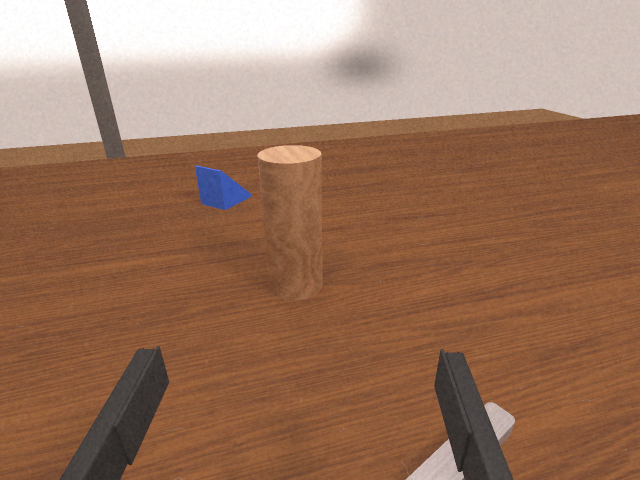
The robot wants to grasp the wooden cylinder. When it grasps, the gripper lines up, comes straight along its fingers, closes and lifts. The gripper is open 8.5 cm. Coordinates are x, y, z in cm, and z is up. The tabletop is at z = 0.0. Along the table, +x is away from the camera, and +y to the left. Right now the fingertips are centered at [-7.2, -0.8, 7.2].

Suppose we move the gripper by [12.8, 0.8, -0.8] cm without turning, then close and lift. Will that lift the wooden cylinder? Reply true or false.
false

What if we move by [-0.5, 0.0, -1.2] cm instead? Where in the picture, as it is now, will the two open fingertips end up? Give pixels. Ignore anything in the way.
[166, 404] and [436, 408]

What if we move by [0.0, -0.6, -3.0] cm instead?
[198, 427] and [442, 431]
